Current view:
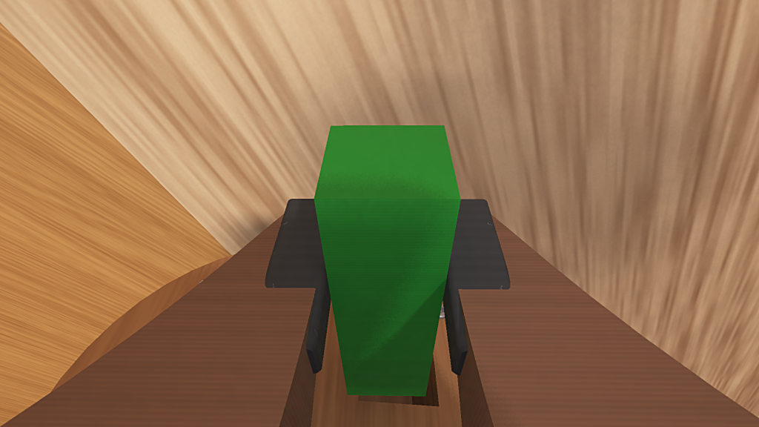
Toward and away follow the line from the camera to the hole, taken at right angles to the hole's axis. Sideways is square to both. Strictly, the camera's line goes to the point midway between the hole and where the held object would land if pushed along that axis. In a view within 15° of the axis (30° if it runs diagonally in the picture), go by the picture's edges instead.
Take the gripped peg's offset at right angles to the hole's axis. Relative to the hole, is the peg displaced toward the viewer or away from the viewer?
Toward the viewer
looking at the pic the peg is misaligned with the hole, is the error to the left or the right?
to the left
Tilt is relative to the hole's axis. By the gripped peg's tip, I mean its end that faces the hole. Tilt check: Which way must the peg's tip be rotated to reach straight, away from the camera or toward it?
The tip must be rotated 4.5° toward the camera.
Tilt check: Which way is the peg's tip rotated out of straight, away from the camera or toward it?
The tip is rotated 4.5° away from the camera.
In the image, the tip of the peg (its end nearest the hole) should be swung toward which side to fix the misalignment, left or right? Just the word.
left
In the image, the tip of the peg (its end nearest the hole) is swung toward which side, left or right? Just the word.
right
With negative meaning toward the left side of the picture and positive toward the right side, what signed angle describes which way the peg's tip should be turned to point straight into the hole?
-9.8°
